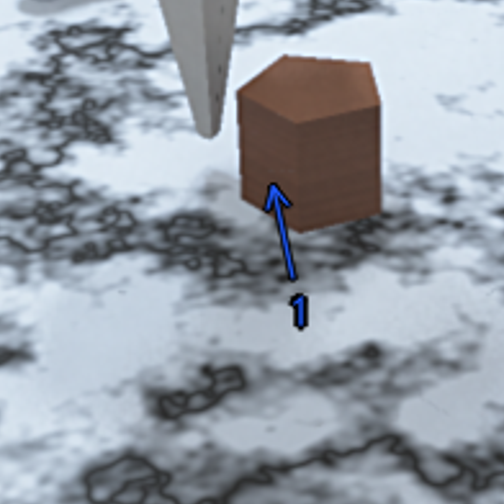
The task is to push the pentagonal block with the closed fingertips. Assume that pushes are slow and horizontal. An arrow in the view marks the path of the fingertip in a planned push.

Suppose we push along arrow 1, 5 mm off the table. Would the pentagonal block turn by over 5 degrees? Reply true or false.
true
